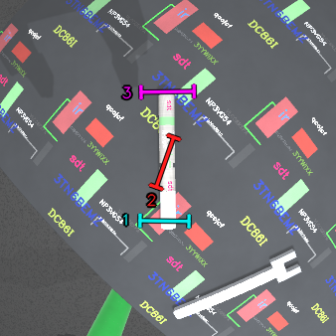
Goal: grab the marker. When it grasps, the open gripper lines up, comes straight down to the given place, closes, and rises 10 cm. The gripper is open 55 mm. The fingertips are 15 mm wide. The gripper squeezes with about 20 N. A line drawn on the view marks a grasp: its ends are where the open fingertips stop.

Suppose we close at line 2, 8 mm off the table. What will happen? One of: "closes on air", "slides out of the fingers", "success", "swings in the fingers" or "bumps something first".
bumps something first
